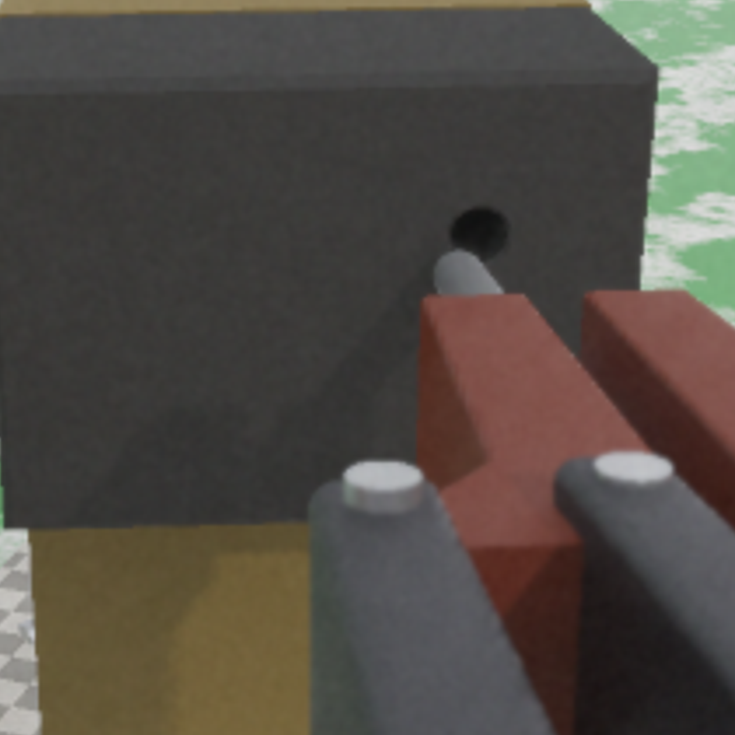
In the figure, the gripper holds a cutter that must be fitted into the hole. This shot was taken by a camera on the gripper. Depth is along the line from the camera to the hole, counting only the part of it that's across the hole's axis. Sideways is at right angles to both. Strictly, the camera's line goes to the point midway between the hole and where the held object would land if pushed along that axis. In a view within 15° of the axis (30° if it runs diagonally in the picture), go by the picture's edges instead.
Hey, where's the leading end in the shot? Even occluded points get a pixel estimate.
(457, 273)
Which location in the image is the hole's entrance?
(478, 237)
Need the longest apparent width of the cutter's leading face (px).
40
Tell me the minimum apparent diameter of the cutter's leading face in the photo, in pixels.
38
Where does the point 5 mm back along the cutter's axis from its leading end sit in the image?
(465, 285)
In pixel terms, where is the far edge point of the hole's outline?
(491, 261)
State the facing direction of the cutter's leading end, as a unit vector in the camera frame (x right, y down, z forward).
[-0.06, -0.33, 0.94]
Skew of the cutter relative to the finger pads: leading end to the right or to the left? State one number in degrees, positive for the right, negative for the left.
0
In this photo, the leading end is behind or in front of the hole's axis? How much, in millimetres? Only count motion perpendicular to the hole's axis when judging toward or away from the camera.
1.7 mm behind
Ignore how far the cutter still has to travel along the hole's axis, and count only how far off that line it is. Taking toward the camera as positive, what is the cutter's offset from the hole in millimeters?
-1.7 mm
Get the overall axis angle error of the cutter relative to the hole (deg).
5
